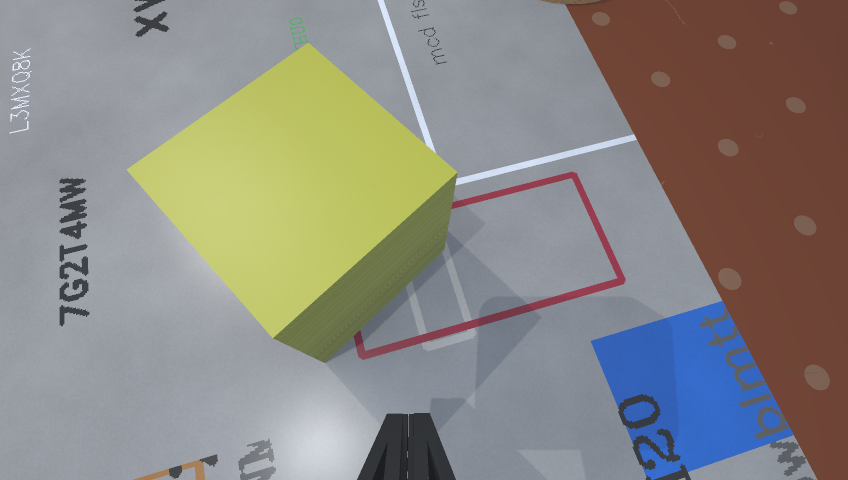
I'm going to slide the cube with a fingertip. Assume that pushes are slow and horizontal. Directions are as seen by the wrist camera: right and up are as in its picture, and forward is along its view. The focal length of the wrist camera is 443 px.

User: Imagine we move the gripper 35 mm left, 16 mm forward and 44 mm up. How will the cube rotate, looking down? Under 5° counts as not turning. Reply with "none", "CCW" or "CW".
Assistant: CW
